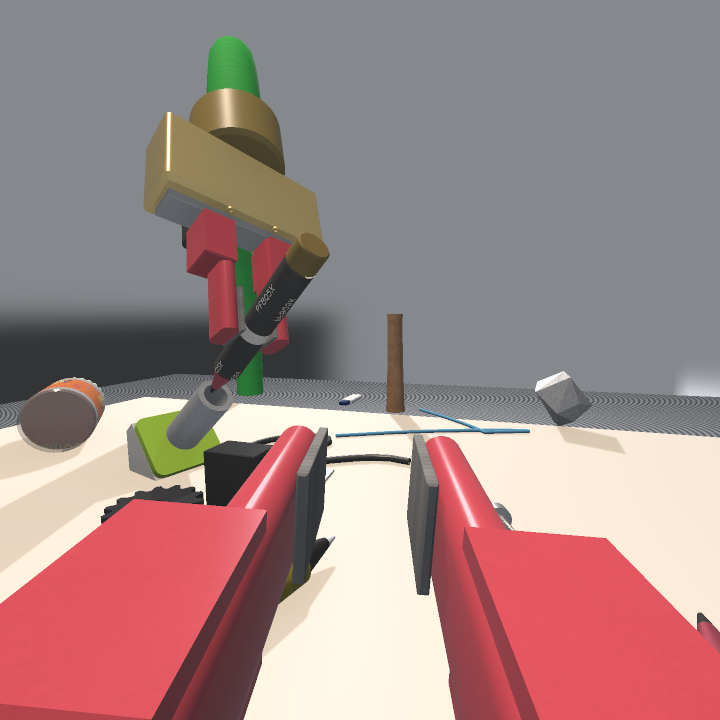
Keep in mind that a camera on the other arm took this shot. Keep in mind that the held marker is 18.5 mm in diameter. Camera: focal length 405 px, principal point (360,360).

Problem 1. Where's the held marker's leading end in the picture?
(211,391)

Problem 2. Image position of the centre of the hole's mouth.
(216,395)

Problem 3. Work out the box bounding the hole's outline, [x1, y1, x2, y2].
[204, 384, 228, 406]

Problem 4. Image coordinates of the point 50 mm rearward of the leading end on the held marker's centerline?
(238,352)

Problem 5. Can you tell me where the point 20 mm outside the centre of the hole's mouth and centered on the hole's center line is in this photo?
(228,380)

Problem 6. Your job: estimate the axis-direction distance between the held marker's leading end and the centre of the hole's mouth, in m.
0.0114 m

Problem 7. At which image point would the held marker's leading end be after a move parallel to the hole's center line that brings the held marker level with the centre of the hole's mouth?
(204,400)

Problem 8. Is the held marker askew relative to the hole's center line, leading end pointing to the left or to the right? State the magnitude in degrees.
right, 2.4 degrees

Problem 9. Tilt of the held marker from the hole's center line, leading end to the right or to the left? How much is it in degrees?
right, 2.4 degrees

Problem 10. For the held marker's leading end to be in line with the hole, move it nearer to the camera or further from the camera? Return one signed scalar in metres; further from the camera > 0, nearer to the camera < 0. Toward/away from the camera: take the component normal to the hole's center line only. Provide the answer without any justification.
+0.0103

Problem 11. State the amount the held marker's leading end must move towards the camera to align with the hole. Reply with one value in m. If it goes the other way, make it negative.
-0.0103

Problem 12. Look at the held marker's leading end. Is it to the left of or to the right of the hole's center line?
left

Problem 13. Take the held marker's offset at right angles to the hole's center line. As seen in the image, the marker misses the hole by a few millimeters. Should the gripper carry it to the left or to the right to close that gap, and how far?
To the right, 4.4 mm

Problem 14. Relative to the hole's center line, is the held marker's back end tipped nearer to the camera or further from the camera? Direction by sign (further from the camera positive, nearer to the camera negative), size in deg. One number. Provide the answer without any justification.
-5.6

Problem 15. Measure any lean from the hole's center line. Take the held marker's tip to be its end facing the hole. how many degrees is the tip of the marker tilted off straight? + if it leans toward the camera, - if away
-5.6°
